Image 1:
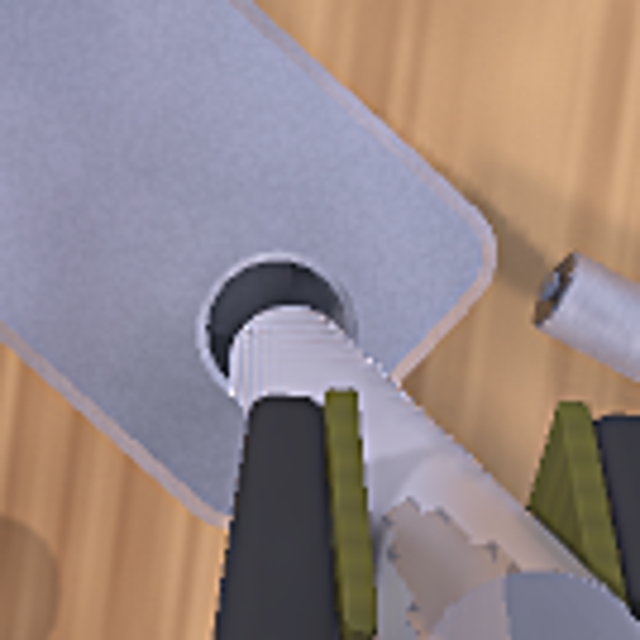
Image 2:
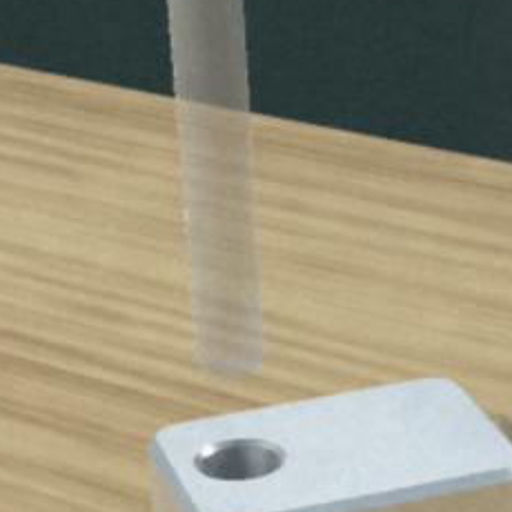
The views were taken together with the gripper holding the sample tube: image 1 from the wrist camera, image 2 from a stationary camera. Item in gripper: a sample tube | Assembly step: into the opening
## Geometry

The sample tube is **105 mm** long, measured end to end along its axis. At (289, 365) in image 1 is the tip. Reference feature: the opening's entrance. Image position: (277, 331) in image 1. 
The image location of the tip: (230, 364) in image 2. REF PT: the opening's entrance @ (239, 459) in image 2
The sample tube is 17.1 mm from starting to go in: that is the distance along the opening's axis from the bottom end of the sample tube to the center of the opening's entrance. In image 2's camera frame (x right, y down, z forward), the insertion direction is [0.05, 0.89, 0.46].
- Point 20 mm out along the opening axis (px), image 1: (301, 360)
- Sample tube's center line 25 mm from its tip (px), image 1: (322, 409)
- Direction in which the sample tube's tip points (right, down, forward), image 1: [-0.01, -0.09, 1.00]
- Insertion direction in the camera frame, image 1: [-0.01, -0.10, 1.00]
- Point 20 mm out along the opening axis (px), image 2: (231, 350)
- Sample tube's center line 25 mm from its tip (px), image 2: (220, 222)
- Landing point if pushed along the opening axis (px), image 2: (237, 456)
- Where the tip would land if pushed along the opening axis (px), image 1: (269, 340)
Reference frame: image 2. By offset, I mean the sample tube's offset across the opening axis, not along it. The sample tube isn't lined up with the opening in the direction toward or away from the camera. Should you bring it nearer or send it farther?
Nearer
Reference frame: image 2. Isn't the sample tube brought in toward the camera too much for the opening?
No
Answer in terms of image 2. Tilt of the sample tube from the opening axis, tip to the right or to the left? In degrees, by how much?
0 deg
